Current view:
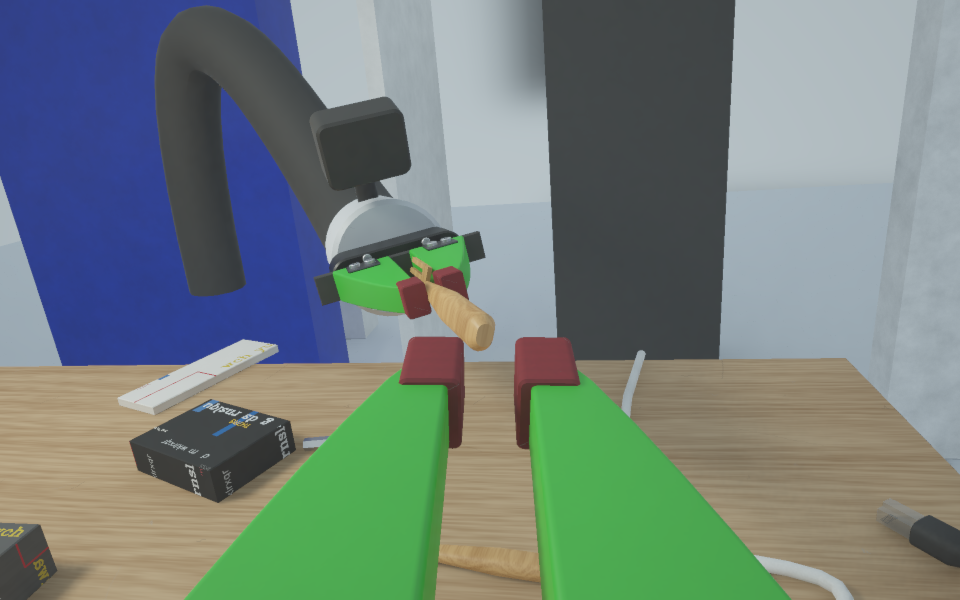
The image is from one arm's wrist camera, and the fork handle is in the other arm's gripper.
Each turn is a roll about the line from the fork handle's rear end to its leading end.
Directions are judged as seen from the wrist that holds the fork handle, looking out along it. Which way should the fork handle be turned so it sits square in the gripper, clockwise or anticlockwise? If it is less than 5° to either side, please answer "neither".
Clockwise
